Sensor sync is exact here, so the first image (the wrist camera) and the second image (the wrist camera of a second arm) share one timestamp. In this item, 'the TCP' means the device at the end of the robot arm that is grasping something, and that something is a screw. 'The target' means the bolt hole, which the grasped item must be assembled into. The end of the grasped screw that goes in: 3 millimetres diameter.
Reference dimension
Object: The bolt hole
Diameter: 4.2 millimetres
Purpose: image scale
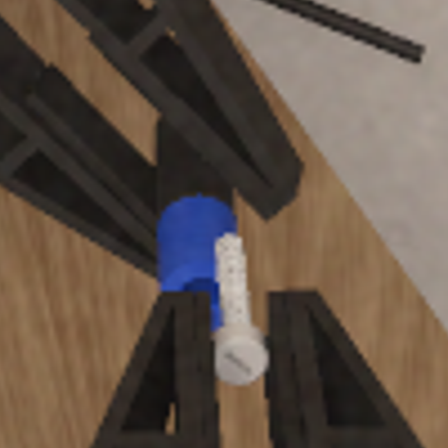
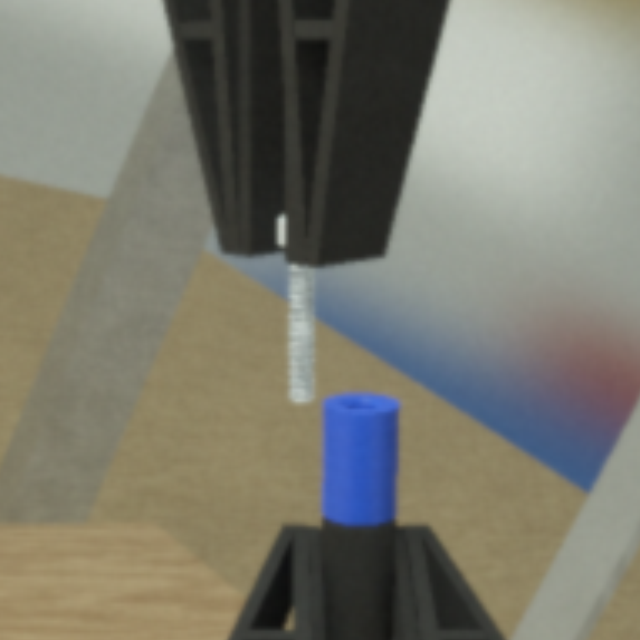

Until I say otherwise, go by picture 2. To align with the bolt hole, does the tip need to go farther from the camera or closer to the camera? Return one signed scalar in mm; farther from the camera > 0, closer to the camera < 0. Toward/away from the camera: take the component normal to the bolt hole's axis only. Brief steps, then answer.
Picture 2: tip at [301, 398], bolt hole at [361, 403]
Picture 1: tip at [229, 245], bolt hole at [202, 297]
Let g be the gap along the axis, d the offset away from picture 2's camera, and s the offset to the right in picture 2
s ≈ -7.3 mm
In picture 2 it looks 0.4 mm out along the axis: 0.97 g + 0.26 d + 0.01 s = 0.4
In picture 1 it looks 3.3 mm across the axis (right is positive): 0.63 d - 0.77 s = 3.3
Solving: g = 1.5 mm, d = -3.7 mm
So: 3.7
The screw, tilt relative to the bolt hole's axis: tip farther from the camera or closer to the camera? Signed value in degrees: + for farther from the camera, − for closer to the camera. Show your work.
If it were straight, the screw would be seen about 75° from end-on
It's seen about 75° from end-on
Its tail end leans 75 - 75 = 0°
So: 0
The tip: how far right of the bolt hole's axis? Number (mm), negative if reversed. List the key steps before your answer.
Tip at [301, 398], bolt hole at [361, 403]
Gap along the axis ≈ 1.5 mm
Pushed straight in, it lands at [301, 410]
Its miss has a component of 59.9 px left
Scale that way ≈ 8.24 px/mm
Offset = 59.9 / 8.24 = 7.3 mm
So: -7.3
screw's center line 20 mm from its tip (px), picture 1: [238, 353]
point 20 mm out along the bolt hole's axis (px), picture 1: [209, 406]
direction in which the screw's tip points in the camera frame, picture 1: [-0.04, -0.53, 0.85]
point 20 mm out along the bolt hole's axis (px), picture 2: [363, 241]
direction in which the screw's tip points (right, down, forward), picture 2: [0.00, 0.94, 0.34]
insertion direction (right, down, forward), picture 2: [0.00, 0.94, 0.34]
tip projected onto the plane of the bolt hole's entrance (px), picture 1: [228, 238]
